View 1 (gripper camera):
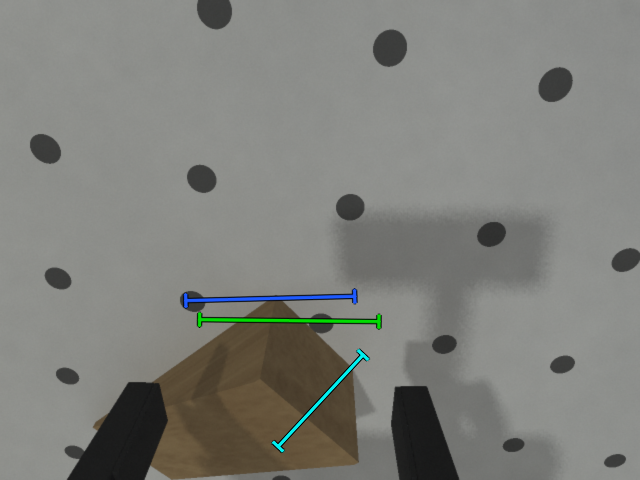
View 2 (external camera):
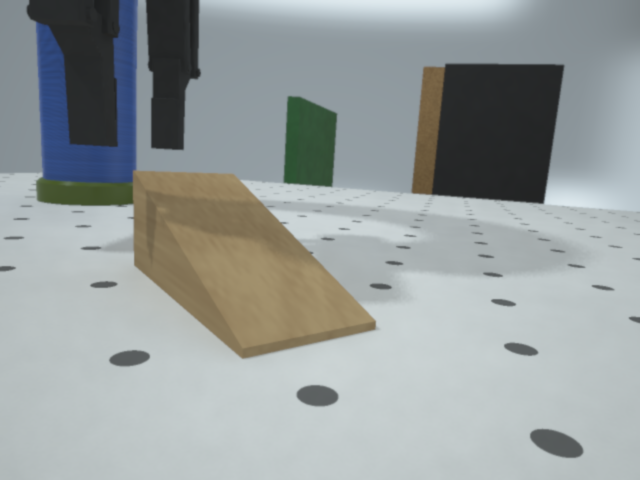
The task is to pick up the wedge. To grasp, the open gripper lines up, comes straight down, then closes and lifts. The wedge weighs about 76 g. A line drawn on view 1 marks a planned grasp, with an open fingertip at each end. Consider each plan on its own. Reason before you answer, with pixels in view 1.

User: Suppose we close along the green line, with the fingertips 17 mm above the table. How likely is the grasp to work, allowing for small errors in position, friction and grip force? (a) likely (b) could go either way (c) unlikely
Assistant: Open fingertips: (199, 319) and (378, 321)
Way in: clear.
The fingers overlap it by 26 mm from their tips.
They only catch its edge, so the first finger pushes it aside.
Answer: c

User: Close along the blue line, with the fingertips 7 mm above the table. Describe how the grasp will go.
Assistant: Open fingertips: (185, 300) and (354, 296)
Way in: clear.
The fingers overlap it by 36 mm from their tips.
They meet a corner or a slope.
That's too steep for friction to hold.
Answer: It slips out as the fingers close.
